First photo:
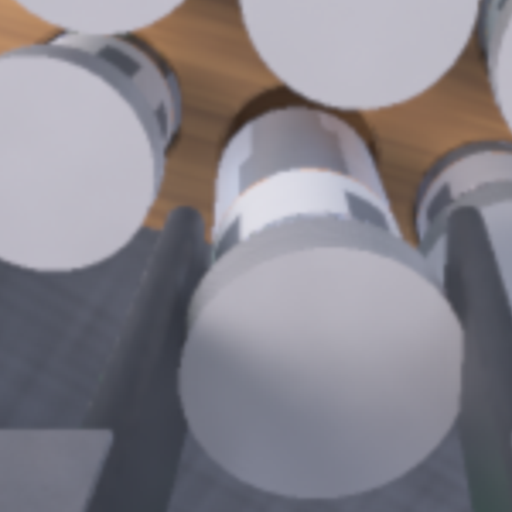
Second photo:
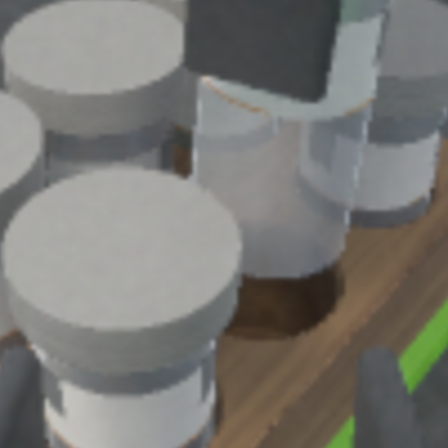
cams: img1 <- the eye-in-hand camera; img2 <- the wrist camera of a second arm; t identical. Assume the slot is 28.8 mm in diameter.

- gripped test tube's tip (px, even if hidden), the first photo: (296, 182)
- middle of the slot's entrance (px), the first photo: (299, 161)
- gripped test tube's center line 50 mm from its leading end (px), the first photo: (317, 323)
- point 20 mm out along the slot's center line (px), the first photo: (293, 199)
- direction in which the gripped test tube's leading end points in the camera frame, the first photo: [-0.10, -0.38, 0.92]
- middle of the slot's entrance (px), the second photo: (260, 278)
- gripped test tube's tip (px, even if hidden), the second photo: (265, 233)
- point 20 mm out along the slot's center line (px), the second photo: (267, 192)
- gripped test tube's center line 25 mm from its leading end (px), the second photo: (283, 108)
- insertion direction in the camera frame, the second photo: [-0.04, 0.66, 0.75]
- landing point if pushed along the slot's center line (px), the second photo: (261, 278)
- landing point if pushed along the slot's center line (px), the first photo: (299, 163)
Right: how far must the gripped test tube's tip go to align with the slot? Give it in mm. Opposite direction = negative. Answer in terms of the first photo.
0
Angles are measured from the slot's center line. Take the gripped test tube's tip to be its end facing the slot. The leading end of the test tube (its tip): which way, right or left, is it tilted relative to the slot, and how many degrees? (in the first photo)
Left, 6.0°
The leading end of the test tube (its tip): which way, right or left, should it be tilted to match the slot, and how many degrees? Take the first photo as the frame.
Right, 6.0°
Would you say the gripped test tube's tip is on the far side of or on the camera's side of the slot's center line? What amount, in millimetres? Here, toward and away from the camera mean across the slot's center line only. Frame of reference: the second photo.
0 mm
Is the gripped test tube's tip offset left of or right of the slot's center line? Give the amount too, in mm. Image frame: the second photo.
0 mm
